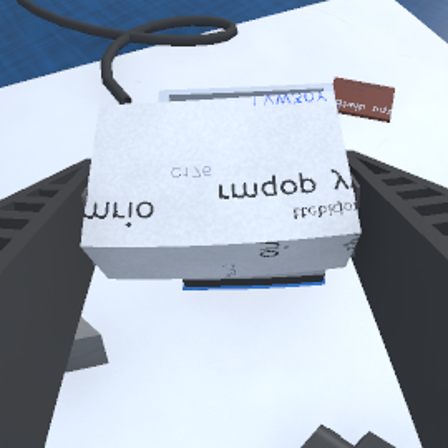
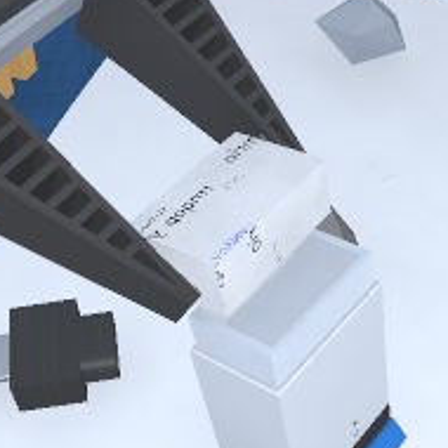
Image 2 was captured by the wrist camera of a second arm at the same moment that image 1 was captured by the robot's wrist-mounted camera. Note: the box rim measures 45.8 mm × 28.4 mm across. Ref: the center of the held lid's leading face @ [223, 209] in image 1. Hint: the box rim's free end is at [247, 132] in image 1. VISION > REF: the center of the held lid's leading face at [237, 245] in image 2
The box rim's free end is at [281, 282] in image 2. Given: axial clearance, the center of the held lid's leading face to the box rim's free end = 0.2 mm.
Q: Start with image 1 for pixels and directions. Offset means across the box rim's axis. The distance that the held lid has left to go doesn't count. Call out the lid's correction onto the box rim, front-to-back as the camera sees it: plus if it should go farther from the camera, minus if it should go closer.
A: +20.3 mm
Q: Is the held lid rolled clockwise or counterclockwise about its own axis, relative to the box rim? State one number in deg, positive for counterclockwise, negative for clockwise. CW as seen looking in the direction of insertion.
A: +2
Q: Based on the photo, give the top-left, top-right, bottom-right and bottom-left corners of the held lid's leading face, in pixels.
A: [120, 153], [324, 141], [345, 267], [108, 279]
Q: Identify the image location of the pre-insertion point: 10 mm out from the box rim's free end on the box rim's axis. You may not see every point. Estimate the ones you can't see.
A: [246, 107]
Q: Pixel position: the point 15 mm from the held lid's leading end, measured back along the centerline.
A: [218, 177]
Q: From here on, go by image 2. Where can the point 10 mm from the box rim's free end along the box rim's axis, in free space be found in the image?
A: [276, 255]
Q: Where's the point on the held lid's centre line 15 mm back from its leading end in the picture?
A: [228, 204]
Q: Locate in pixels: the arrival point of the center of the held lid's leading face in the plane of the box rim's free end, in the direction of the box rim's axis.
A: [237, 245]
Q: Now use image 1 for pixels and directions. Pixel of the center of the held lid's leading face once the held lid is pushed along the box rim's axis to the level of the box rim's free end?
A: [223, 209]
